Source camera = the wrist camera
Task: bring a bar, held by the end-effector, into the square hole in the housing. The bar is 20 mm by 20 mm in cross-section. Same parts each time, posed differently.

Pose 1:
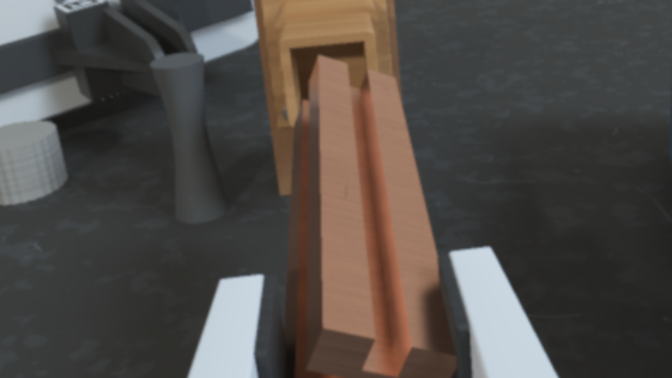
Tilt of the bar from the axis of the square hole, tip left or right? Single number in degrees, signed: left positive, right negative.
0.4

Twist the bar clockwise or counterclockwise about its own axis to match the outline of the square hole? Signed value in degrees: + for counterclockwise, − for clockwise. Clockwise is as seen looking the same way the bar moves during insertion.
24.1

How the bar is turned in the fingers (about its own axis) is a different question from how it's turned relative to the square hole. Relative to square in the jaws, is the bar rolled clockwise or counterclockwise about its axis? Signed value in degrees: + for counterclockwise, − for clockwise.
-24.1

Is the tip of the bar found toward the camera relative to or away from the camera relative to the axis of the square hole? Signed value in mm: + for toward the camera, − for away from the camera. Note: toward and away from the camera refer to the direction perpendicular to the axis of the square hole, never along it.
2.0
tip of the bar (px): [344, 101]

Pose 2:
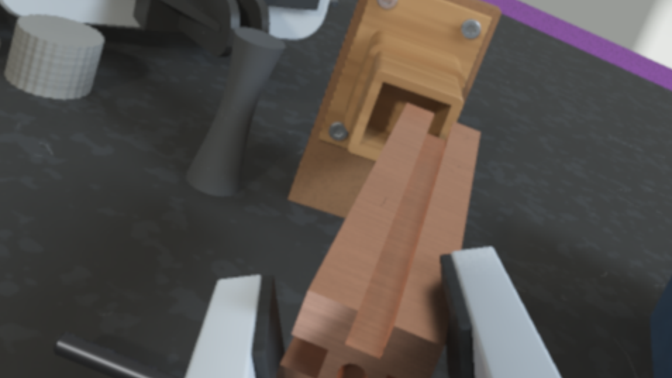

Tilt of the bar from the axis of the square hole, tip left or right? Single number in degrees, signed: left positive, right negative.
-8.8

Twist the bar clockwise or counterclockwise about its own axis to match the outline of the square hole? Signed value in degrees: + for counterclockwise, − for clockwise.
0.0

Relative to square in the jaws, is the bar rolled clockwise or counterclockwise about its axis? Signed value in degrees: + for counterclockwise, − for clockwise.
-25.3

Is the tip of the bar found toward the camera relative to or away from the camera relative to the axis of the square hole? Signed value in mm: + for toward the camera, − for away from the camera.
0.7
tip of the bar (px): [429, 152]

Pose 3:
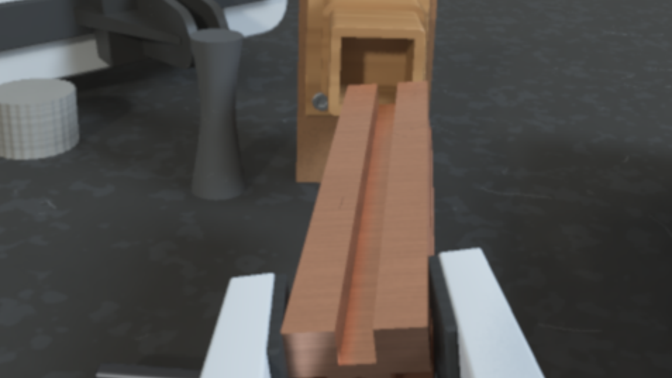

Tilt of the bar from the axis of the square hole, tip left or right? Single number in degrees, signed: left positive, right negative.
-7.3

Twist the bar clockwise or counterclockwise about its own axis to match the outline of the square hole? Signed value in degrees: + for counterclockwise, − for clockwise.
-7.4

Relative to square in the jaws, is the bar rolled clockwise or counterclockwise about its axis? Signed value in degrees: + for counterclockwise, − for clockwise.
0.1

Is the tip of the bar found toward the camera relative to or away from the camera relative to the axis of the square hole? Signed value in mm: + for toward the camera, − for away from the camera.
-4.9
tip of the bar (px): [390, 120]

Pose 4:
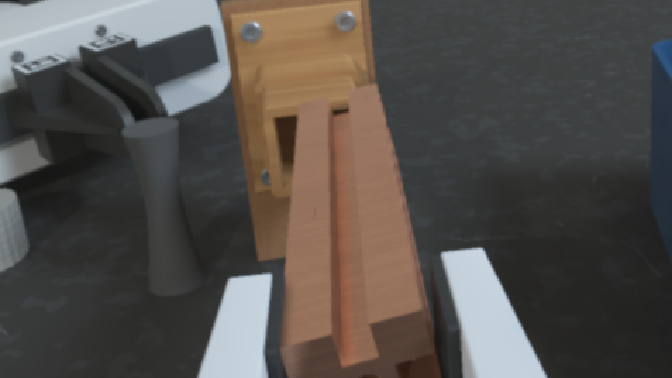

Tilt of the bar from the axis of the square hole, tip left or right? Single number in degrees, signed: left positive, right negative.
-4.2

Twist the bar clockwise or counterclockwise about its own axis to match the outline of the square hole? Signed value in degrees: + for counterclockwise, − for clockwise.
-9.4

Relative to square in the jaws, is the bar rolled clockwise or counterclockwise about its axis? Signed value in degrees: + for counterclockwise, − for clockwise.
9.4

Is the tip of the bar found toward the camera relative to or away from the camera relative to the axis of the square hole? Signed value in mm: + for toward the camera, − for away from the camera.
8.2
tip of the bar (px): [348, 129]

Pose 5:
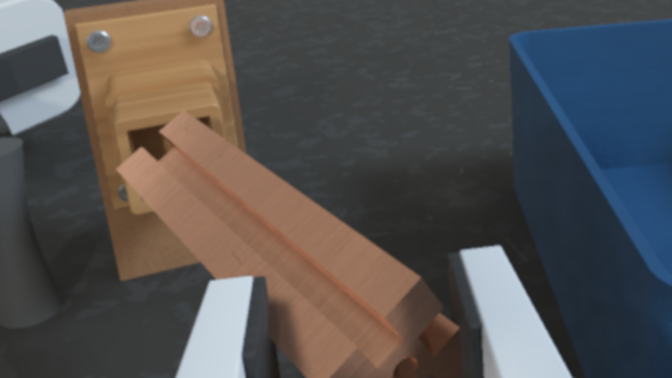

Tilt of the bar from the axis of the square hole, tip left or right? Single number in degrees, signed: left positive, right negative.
15.2

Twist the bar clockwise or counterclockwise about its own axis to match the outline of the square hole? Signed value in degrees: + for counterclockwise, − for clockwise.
-28.5

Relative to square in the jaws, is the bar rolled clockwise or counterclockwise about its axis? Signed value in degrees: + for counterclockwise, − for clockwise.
28.7

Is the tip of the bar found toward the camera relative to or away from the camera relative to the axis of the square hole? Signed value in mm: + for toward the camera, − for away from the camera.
5.2
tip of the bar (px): [176, 167]

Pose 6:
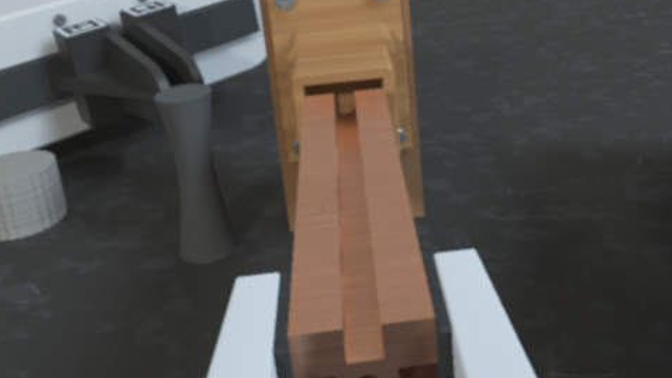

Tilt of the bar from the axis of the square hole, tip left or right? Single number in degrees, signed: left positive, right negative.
0.0

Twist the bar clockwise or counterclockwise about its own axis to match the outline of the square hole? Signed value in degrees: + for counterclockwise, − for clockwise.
0.0

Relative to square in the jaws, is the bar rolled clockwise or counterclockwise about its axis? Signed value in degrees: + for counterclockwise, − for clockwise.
0.0

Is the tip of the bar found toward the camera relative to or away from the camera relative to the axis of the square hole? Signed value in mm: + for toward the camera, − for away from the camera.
0.0
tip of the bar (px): [347, 129]

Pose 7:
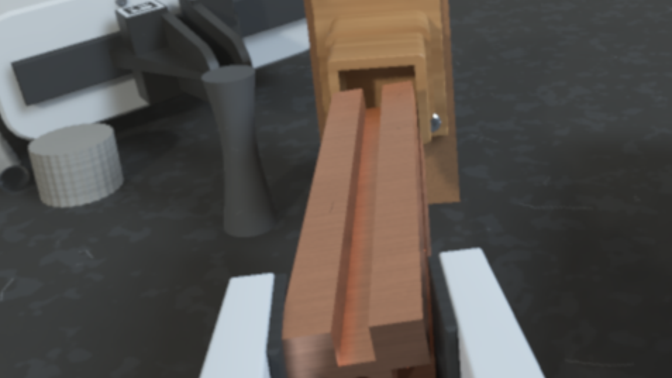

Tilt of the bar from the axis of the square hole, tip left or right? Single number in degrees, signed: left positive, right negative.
0.0

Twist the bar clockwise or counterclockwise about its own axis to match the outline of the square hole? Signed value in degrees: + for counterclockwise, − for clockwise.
-5.1

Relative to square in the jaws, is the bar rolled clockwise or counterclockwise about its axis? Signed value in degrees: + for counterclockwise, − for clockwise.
5.1

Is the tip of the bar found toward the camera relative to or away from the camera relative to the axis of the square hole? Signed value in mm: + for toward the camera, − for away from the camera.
0.1
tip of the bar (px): [379, 123]

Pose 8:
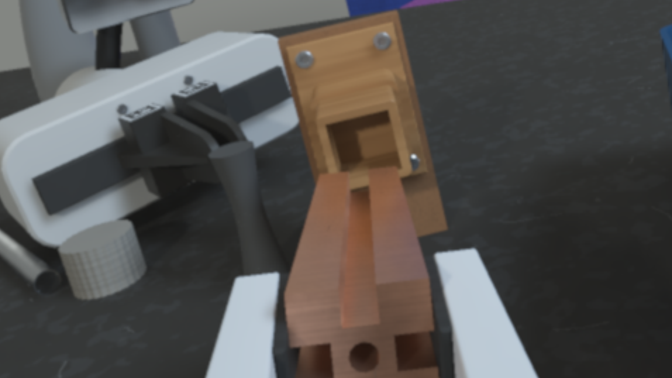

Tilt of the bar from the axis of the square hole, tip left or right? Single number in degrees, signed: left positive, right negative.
-0.7

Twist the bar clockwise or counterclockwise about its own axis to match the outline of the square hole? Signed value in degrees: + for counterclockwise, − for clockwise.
7.9

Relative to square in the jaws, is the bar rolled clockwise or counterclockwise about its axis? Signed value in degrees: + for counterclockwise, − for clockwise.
-0.1

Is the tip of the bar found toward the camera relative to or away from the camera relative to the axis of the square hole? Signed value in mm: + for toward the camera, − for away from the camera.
-0.3
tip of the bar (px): [362, 208]
